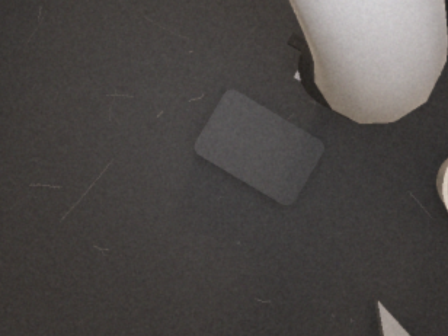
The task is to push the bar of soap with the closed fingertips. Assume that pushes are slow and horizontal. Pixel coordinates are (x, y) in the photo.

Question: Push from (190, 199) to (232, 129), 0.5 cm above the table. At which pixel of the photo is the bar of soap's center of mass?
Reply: (258, 147)

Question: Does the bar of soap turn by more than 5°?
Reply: Yes
